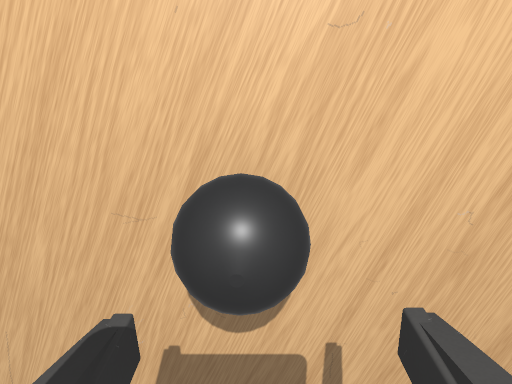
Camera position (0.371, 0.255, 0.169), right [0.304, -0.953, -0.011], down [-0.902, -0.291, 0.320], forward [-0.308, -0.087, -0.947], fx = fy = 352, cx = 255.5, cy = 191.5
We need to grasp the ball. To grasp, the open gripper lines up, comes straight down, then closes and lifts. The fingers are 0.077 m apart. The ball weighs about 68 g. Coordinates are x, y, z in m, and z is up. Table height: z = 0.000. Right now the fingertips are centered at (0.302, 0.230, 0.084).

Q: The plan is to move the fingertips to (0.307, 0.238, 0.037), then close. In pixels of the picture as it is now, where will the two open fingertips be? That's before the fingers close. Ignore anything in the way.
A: (159, 242) and (345, 237)

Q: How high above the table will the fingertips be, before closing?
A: 0.037 m

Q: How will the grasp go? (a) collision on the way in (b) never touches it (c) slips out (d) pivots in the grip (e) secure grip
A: e
